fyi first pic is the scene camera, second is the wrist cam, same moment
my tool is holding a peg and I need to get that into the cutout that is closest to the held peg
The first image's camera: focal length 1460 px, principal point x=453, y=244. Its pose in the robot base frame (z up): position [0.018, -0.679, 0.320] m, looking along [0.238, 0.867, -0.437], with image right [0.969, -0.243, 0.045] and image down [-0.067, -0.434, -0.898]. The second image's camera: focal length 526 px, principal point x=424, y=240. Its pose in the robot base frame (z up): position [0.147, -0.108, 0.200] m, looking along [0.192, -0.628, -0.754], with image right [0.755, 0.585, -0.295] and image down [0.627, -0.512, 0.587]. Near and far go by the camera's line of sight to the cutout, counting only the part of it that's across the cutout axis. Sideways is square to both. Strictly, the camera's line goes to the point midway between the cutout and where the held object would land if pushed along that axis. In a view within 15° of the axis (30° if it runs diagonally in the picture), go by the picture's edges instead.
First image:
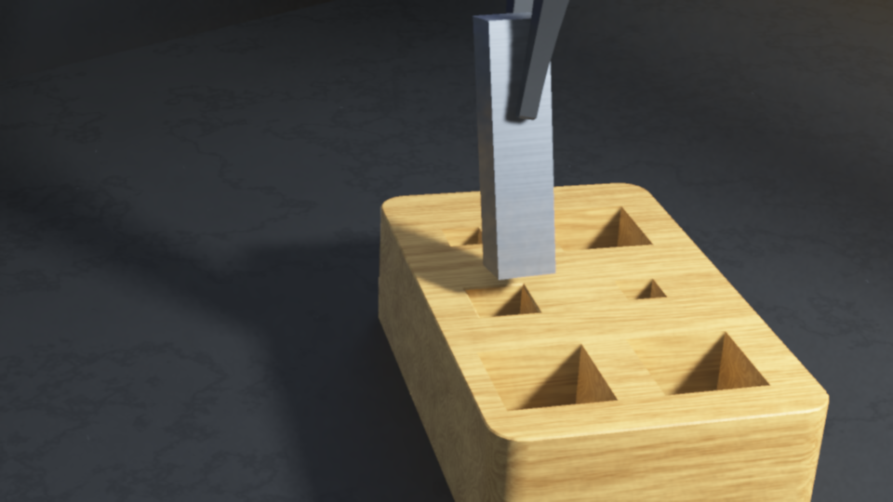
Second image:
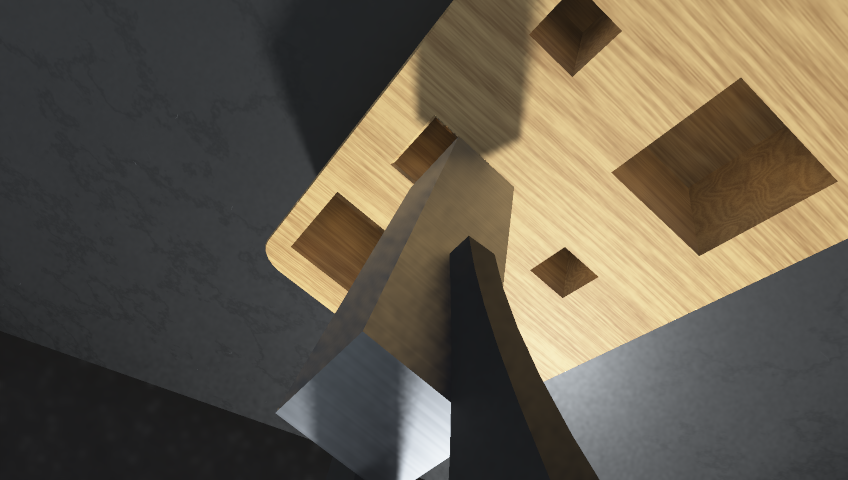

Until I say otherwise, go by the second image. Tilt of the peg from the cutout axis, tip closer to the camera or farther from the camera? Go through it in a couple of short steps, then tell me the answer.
Tip at x=461, y=187
50 mm back along its center line: x=433, y=264
If it were straight, that would be at x=410, y=294
The difference has a component of 33.2 px closer to the camera
At about 3.05 px/mm, that's 33.2 / 3.05 = 10.9 mm
Its back end leans asin(10.9 / 50) = 13° that way, so its tip points farther from the camera
Answer: farther
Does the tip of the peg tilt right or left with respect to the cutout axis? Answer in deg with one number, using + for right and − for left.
-1
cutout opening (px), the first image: x=501, y=300
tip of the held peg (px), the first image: x=518, y=269
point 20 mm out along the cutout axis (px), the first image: x=505, y=253
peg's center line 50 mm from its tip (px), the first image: x=514, y=142
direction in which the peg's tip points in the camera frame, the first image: [0.04, 0.97, 0.25]
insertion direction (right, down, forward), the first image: [-0.05, 0.90, 0.44]
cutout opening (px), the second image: x=440, y=165
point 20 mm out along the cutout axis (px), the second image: x=422, y=198
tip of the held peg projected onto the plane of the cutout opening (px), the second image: x=468, y=171
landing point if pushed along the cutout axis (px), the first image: x=517, y=291
